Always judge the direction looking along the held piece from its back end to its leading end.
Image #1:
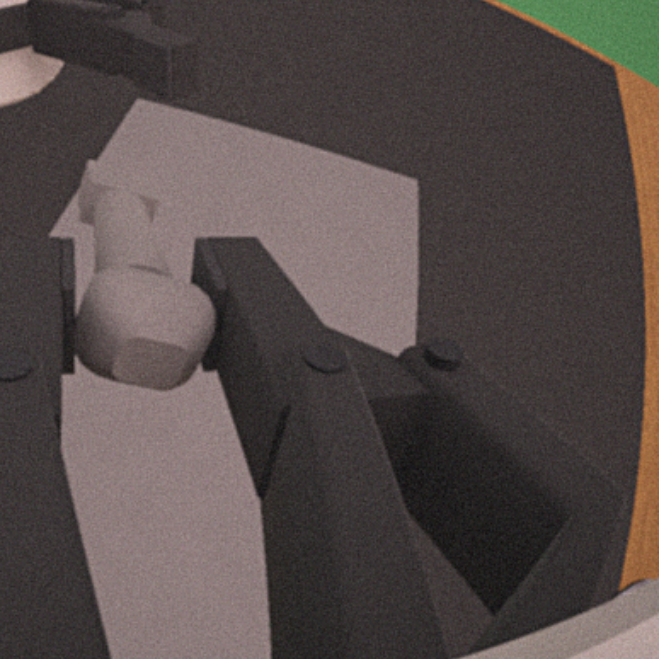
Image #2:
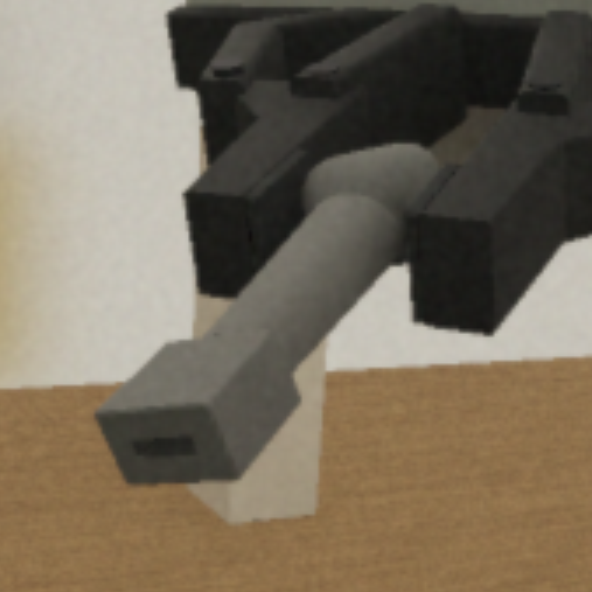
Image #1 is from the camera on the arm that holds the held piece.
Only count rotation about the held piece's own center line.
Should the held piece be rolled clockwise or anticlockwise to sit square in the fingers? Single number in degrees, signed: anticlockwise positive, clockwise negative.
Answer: 16
